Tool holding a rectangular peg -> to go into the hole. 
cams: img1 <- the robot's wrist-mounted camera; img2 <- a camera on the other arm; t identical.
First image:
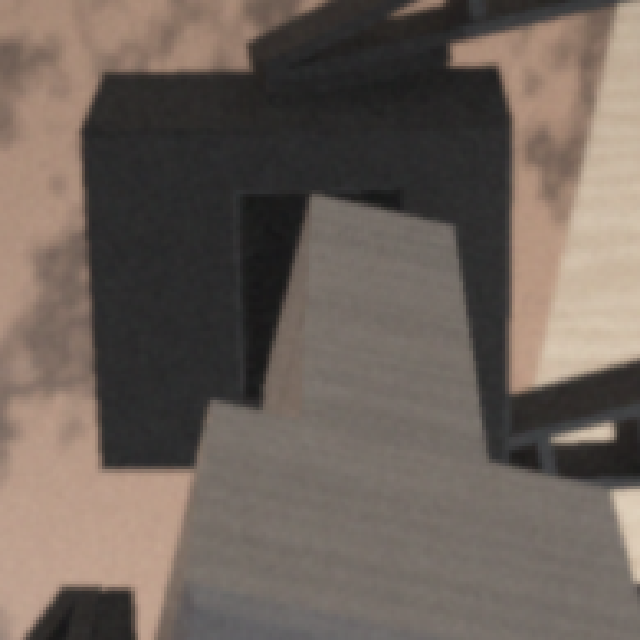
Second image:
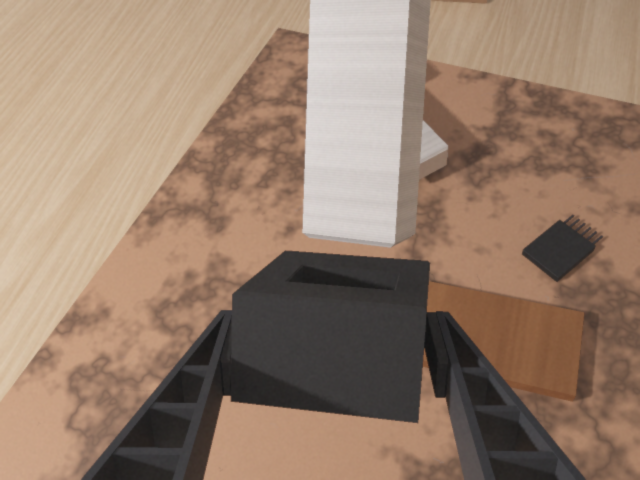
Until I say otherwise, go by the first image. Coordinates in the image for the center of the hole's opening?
[320, 297]
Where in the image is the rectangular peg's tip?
[357, 300]
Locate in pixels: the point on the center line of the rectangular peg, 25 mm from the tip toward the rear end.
[359, 397]
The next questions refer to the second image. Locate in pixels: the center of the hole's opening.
[345, 276]
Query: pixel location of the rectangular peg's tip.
[359, 238]
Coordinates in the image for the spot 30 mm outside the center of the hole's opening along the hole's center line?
[351, 144]
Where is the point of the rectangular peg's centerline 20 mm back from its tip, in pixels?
[364, 146]
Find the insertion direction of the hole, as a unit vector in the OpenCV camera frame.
[-0.04, 0.98, 0.19]
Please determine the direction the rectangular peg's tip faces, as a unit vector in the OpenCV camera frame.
[-0.04, 0.98, 0.19]
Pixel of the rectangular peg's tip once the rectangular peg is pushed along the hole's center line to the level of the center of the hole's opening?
[357, 281]
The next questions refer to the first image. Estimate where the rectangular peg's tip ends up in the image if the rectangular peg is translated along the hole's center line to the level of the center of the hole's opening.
[357, 268]
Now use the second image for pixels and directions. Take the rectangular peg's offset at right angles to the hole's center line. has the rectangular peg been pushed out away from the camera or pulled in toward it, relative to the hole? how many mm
pulled in toward the camera, 4.4 mm
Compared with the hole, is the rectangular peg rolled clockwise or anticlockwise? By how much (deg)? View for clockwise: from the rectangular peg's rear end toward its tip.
14° clockwise
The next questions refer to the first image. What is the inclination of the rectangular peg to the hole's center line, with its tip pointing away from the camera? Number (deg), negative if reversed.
0
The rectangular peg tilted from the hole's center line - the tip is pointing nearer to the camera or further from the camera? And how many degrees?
0°
